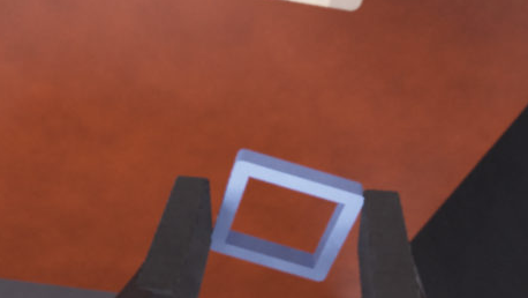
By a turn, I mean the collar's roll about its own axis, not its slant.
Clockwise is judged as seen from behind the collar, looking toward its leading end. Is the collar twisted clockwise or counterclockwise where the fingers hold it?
clockwise

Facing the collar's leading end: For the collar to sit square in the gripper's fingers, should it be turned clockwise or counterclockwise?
clockwise

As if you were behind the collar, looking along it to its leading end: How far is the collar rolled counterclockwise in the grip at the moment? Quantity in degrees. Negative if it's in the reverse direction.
-16

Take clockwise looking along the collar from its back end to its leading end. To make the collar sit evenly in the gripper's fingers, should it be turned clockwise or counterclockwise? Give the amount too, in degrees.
counterclockwise, 16 degrees
